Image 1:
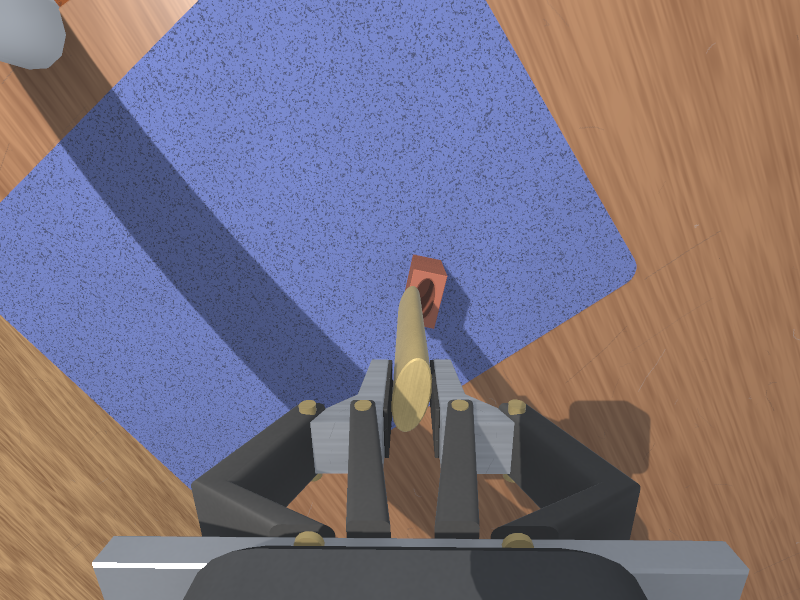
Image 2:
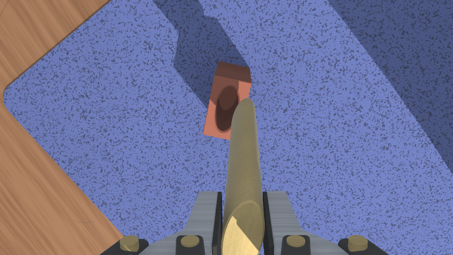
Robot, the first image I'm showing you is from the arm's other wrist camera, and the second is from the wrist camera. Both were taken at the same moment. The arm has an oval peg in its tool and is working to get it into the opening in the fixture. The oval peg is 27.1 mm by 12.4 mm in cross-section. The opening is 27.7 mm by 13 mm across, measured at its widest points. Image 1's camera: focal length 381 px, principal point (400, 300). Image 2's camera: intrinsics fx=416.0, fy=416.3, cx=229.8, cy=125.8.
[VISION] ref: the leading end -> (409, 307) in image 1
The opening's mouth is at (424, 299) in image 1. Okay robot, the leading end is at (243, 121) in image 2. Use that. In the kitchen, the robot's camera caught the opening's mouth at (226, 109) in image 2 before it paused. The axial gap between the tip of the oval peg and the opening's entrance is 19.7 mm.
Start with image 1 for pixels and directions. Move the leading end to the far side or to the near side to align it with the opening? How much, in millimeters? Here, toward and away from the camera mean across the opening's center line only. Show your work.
Image 1: leading end at (409, 307), opening at (424, 299)
Image 2: leading end at (243, 121), opening at (226, 109)
Let g be the gap along the axis, d the offset away from image 1's camera, and s the offset to the right in image 1
s ≈ -9.6 mm
In image 1 it looks 3.4 mm out along the axis: 0.3 g + 0.95 d + 0.06 s = 3.4
In image 2 it looks 5.3 mm out along the axis: 0.27 g - 0.94 d + 0.19 s = 5.3
Solving: g = 19.5 mm, d = -2.0 mm
=> 2.0 mm to the far side
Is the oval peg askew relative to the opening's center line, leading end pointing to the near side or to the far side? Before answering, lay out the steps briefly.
Leading end at (409, 307)
50 mm back along its center line: (409, 336)
If it were straight, that would be at (409, 341)
The difference has a component of 4.3 px to the near side
At about 1.98 px/mm, that's 4.3 / 1.98 = 2.2 mm
Its rear end leans asin(2.2 / 50) = 3° that way, so its leading end points to the far side
=> far side
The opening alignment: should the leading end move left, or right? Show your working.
Leading end at (409, 307), opening at (424, 299)
Gap along the axis ≈ 19.7 mm
Pushed straight in, it lands at (409, 297)
Its miss has a component of 14.9 px left
Scale that way ≈ 1.56 px/mm
Offset = 14.9 / 1.56 = 9.6 mm
=> right
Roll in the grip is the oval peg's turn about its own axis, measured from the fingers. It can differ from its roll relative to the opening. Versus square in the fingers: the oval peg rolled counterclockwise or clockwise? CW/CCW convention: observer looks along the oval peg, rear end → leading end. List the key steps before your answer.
Across its leading end, its midline runs from (399, 305) to (418, 309)
Square in the fingers, that would run from (399, 307) to (418, 307)
So it's rolled about 12° clockwise
=> clockwise
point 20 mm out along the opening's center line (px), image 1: (425, 309)
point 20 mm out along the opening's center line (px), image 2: (225, 119)
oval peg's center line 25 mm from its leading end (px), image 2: (243, 138)
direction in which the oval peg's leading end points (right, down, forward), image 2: [0.03, -0.35, 0.94]
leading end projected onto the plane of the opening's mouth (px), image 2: (243, 111)
